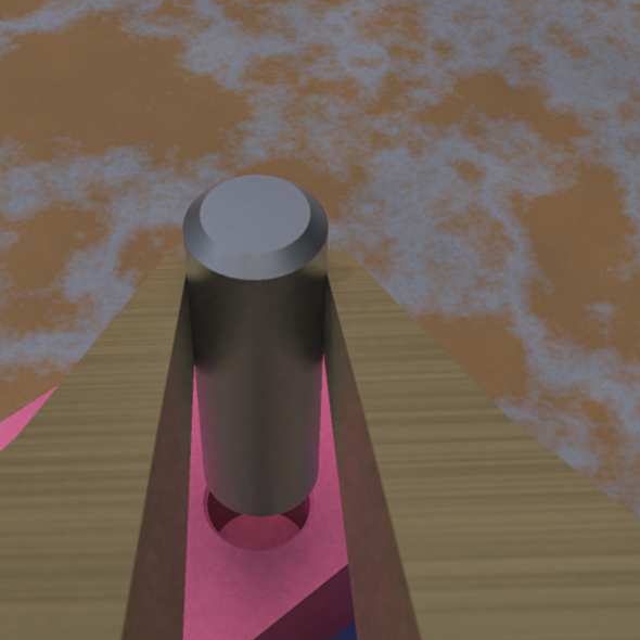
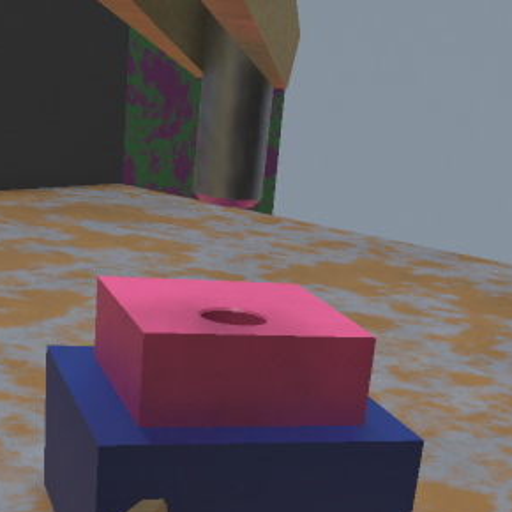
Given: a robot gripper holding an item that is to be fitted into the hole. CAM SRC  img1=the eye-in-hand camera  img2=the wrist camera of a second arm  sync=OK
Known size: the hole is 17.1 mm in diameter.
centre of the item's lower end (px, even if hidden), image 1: (261, 474)
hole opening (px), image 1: (258, 501)
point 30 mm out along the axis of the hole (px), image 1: (253, 395)
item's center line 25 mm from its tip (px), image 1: (258, 365)
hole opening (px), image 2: (233, 316)
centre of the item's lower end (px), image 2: (226, 203)
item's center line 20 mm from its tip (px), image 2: (234, 112)
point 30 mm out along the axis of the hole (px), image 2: (244, 195)
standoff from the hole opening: 29.3 mm
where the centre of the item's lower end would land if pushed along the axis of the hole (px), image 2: (216, 326)
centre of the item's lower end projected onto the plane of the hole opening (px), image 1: (265, 573)
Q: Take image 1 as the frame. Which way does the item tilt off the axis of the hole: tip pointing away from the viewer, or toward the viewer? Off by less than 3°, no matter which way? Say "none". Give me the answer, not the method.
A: none
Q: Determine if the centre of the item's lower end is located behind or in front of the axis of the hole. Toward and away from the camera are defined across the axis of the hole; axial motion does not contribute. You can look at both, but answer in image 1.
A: in front
